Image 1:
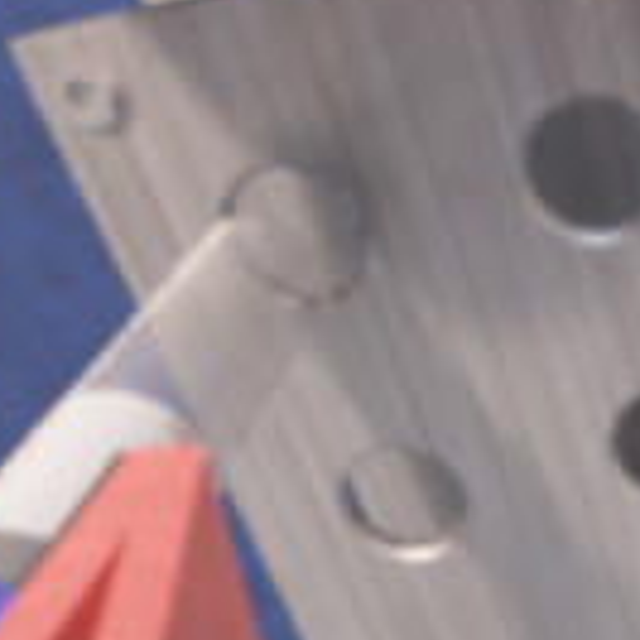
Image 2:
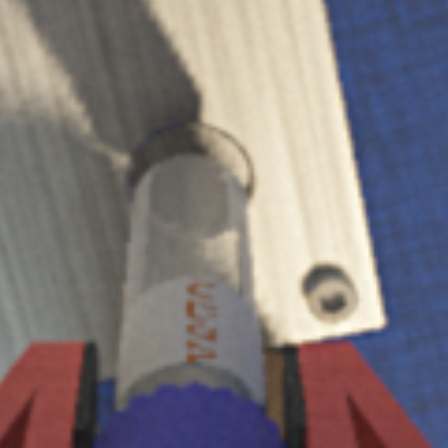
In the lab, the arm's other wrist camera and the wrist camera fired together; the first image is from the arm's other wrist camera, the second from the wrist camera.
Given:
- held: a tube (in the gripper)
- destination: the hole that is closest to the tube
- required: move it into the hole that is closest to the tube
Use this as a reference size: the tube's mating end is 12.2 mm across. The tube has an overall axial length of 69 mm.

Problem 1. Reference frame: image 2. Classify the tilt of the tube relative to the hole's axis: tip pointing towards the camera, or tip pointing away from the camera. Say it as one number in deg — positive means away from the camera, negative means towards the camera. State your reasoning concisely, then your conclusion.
If it were straight, the tube would be seen about 24° from end-on
It's seen about 20° from end-on
Its rear end leans 24 - 20 = 4° towards the camera, so its tip points away from the camera
Final answer: 4

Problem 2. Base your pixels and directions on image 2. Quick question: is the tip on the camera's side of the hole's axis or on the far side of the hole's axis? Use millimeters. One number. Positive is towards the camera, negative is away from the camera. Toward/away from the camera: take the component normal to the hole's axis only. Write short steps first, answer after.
Image 2: tip at (190, 205), hole at (189, 183)
Image 1: tip at (268, 275), hole at (293, 237)
Let g be the gap along the axis, d the offset away from image 2's camera, and s the offset to the right in image 2
s ≈ 0.1 mm
In image 2 it looks 2.4 mm out along the axis: 0.4 g + 0.92 d = 2.4
In image 1 it looks 4.2 mm out along the axis: 0.44 g - 0.62 d + 0.66 s = 4.2
Solving: g = 8.1 mm, d = -0.9 mm
Final answer: 0.9
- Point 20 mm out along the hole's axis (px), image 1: (224, 313)
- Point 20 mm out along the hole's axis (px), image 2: (189, 263)
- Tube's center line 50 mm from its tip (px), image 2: (190, 427)
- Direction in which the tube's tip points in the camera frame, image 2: [0.00, -0.39, 0.92]
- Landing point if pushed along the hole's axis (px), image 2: (190, 175)
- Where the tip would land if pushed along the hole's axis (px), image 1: (293, 246)

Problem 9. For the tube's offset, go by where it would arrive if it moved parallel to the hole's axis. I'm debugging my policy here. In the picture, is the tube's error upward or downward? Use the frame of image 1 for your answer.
Downward

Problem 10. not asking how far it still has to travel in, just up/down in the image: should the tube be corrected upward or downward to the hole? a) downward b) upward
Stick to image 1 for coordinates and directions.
b
